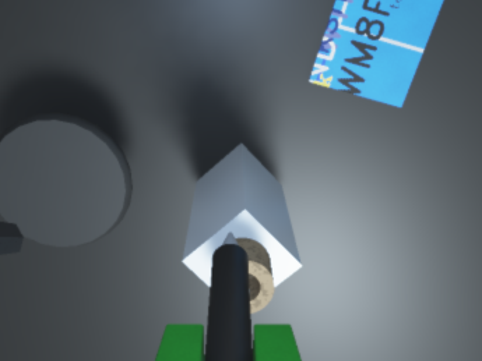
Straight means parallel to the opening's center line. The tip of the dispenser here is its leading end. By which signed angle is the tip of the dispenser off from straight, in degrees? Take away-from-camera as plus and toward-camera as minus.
-3°
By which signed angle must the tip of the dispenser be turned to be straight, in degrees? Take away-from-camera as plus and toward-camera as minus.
+3°
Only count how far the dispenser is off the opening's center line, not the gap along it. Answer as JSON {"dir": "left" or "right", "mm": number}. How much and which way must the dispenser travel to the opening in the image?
{"dir": "right", "mm": 4.4}
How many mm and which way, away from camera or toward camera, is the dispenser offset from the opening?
24.0 mm toward the camera.
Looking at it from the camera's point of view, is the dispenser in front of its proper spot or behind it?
front
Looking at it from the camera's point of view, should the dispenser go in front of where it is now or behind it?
behind
